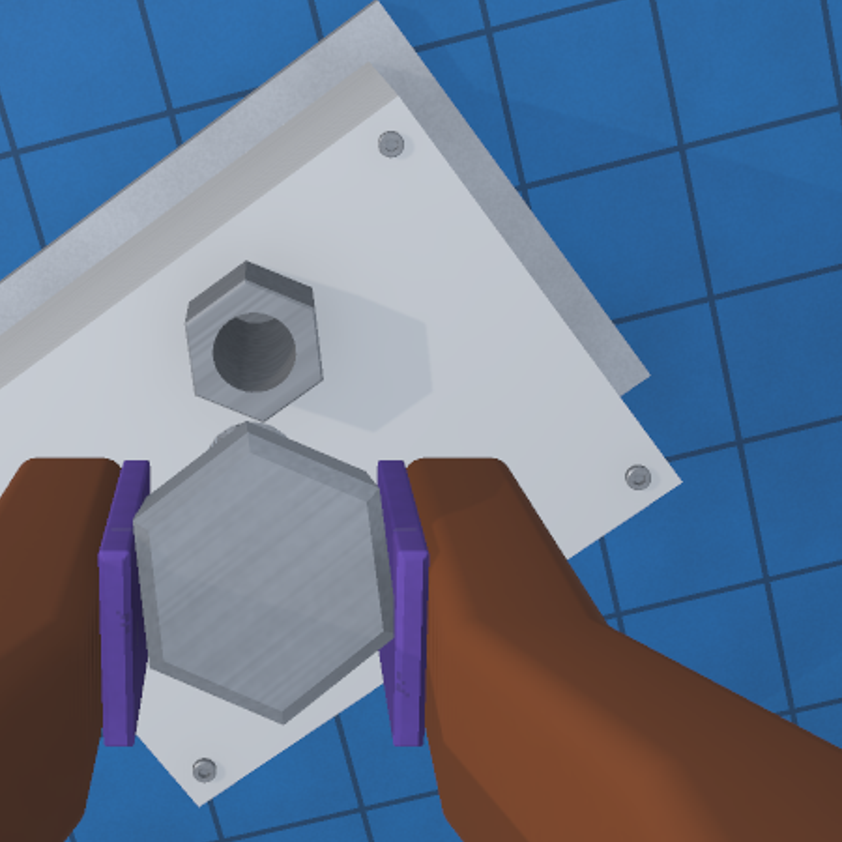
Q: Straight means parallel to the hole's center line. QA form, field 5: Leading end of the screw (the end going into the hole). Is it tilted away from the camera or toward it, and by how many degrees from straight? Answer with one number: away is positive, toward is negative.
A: 16°
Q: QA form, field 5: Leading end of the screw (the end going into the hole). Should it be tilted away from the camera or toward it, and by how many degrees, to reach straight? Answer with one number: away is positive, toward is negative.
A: -16°
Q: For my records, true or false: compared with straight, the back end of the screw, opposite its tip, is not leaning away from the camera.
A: True
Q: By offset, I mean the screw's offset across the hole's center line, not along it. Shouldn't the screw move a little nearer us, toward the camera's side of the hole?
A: Yes
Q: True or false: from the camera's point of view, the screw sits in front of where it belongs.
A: False
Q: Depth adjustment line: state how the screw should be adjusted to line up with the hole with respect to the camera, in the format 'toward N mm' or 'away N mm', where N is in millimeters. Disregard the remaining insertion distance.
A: toward 1.2 mm
